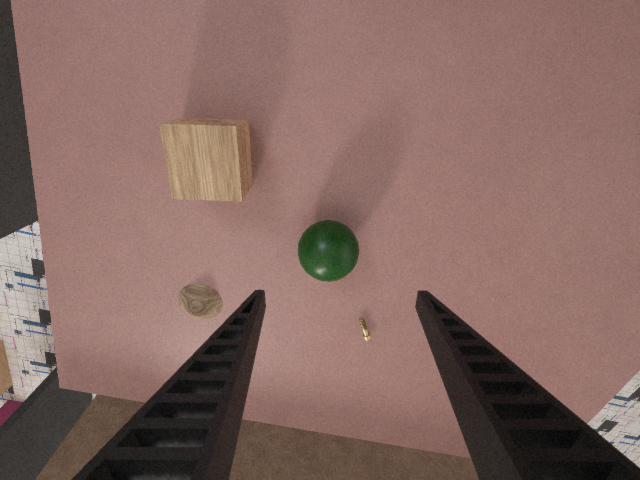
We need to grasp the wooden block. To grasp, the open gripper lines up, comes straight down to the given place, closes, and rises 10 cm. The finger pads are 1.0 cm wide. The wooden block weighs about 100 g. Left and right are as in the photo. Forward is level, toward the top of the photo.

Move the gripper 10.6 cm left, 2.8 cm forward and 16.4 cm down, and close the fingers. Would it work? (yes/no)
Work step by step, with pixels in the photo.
Open fingertips: (173, 162) and (252, 162)
Their height above the table: 1.9 cm
Way in: clear.
The fingers overlap it by 2.9 cm from their tips.
Width at the pads: 5.8 cm
Once gripped, the pads press on it head-on.
Weight: about 100 g
Center of mass: (211, 158), 0.5 cm horizontally from the middle of where it's gripped
The pads can hold that.
Answer: yes
